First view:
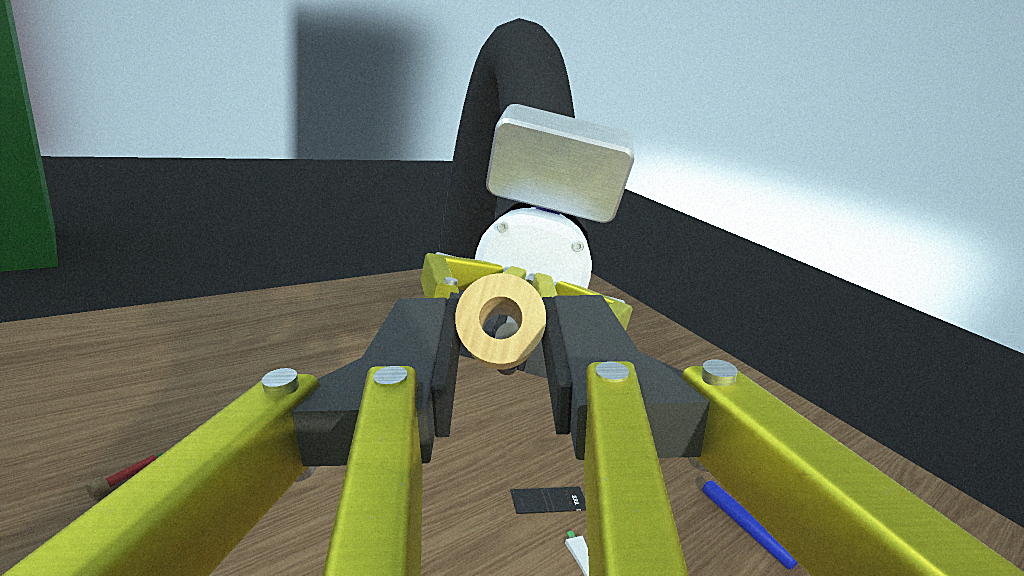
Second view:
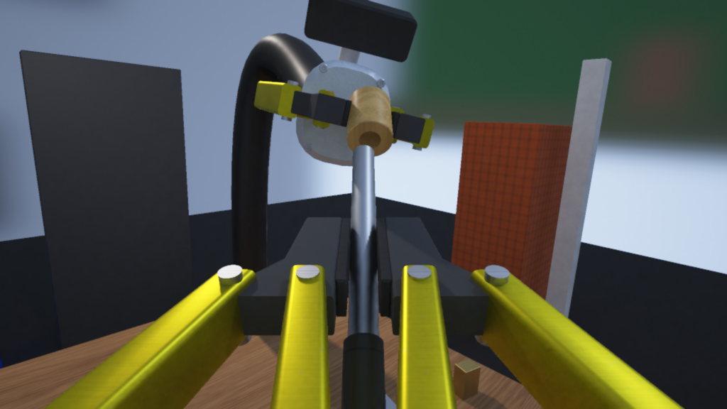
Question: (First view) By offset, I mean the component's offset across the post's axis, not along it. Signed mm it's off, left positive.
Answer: 2 mm
